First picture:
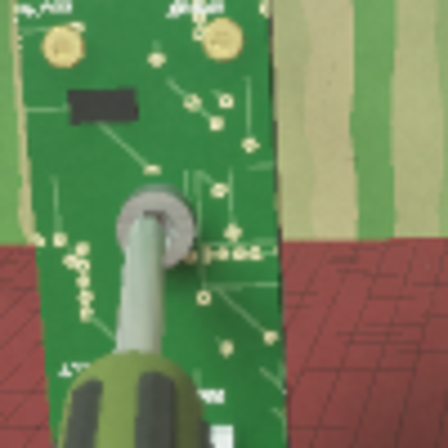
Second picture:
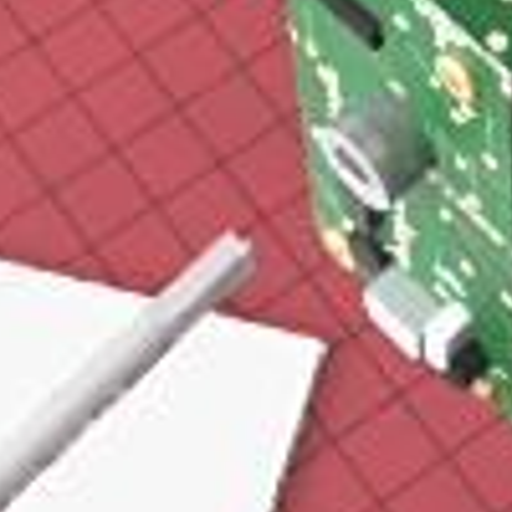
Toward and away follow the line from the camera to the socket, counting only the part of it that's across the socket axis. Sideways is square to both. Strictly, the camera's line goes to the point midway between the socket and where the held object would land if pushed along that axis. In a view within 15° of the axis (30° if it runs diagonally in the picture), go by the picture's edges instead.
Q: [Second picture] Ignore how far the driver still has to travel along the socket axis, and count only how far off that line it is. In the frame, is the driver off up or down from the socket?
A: up
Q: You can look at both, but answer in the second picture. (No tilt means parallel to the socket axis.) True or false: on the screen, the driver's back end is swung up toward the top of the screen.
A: False
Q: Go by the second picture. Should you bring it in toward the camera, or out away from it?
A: Out away from it
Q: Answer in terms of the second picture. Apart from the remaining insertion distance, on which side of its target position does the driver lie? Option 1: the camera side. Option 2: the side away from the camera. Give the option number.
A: 1
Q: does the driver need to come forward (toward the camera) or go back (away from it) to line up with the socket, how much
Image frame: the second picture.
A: back, 2.1 mm
